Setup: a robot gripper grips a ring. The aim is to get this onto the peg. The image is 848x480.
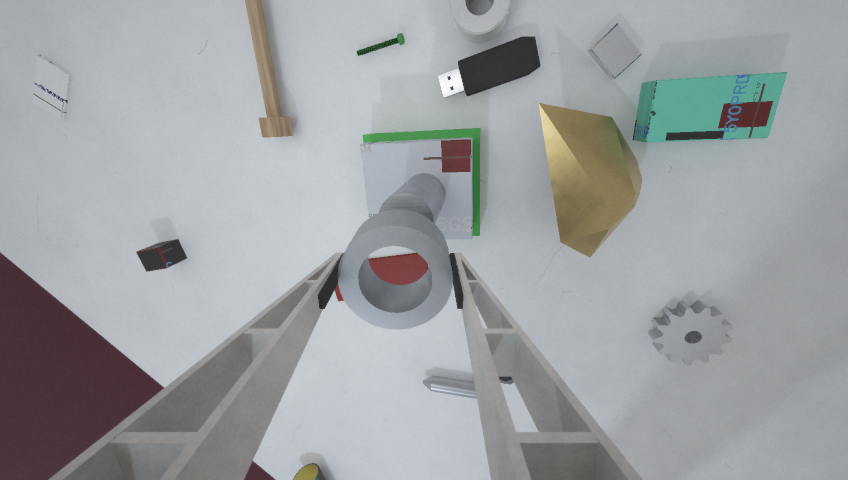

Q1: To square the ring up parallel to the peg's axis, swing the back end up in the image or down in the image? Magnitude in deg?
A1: Down, 1 degree

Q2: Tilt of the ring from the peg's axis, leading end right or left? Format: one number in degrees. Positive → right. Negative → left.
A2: -9

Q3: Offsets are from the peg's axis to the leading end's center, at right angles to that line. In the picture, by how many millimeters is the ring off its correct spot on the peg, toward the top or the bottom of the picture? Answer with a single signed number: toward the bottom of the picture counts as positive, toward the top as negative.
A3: +11 mm

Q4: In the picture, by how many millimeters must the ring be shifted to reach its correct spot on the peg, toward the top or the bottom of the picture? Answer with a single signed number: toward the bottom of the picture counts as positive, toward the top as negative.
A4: -11 mm
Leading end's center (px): x=399, y=256
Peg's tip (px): x=405, y=220
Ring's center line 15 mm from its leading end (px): x=396, y=274
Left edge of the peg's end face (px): x=378, y=219
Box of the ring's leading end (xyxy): [350, 209, 448, 299]
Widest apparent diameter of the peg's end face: 57 px
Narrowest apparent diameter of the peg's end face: 52 px
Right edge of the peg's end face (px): x=433, y=222
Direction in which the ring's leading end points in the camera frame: [0.00, -0.34, 0.94]
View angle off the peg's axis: 21 degrees
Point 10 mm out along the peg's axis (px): x=399, y=228
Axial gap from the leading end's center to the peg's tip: 11 mm
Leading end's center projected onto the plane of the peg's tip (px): x=405, y=246
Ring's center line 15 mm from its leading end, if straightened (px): x=389, y=274
